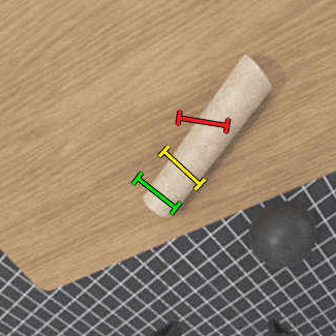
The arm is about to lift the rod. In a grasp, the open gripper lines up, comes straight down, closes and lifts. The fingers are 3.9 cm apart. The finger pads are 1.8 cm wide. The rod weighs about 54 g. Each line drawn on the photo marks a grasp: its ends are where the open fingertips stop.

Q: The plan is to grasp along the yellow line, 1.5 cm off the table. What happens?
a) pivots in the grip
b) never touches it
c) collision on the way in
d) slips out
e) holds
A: e
